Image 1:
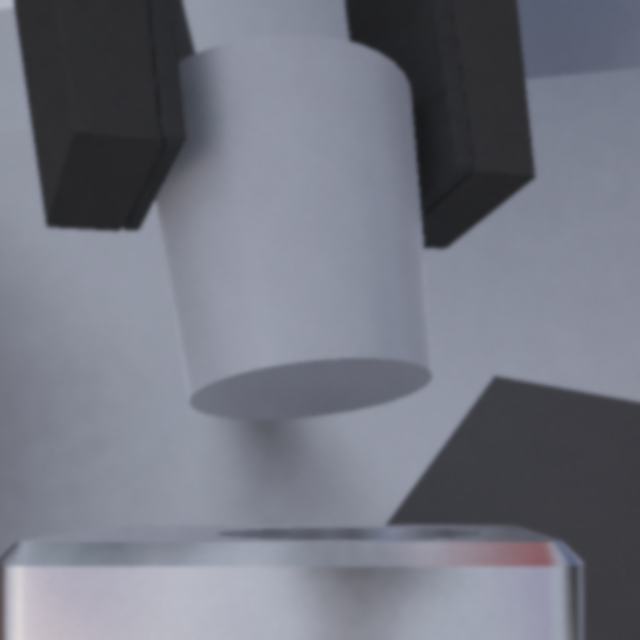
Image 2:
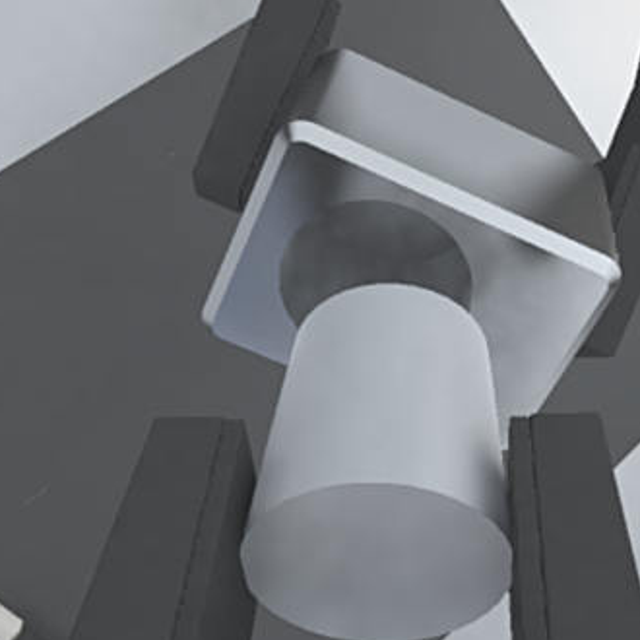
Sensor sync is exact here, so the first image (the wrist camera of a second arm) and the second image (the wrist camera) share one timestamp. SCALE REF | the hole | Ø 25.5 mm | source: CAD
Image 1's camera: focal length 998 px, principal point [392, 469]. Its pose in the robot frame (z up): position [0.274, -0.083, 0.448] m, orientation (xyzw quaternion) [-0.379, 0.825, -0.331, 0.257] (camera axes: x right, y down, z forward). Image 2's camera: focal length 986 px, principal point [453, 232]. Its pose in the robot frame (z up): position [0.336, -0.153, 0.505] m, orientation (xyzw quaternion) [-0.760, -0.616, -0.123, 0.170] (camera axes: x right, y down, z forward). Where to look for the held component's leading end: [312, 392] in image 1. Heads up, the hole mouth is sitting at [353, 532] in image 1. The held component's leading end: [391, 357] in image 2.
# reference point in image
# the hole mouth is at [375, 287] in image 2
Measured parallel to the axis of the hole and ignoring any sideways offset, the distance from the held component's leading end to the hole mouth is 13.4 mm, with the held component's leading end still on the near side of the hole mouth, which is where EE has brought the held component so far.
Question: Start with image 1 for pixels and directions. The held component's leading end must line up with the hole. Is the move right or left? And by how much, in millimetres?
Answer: 3.9 mm right

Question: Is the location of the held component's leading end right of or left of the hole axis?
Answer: left

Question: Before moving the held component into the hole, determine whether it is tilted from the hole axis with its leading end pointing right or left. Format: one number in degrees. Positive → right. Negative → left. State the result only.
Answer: +7

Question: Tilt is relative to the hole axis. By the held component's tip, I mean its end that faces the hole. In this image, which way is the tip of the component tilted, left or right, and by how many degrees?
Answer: Right, 7 degrees

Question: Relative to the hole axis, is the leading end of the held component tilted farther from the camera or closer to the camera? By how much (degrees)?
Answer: 8° closer

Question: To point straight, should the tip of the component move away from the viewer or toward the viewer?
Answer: away
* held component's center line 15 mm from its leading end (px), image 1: [294, 242]
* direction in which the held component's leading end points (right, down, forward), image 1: [0.13, 0.98, -0.14]
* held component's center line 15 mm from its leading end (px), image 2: [385, 456]
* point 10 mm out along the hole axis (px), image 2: [365, 330]
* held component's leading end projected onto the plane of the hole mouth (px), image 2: [403, 297]
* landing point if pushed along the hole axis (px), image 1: [312, 532]

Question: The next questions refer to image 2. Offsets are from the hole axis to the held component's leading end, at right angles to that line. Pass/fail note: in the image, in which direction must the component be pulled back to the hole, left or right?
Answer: Left

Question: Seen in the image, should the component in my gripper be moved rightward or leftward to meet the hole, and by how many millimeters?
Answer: Leftward, 3.8 mm
